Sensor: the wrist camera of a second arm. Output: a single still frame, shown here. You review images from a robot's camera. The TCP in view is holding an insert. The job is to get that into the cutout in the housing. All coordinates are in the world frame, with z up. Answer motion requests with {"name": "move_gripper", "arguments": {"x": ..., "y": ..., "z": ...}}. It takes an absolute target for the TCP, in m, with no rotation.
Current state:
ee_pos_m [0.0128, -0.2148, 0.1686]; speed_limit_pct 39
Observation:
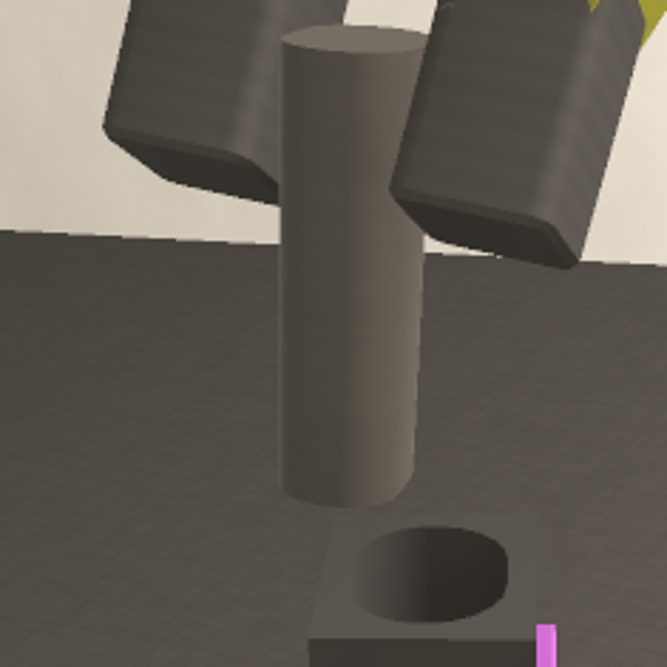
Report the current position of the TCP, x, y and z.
[0.0128, -0.2148, 0.1686]
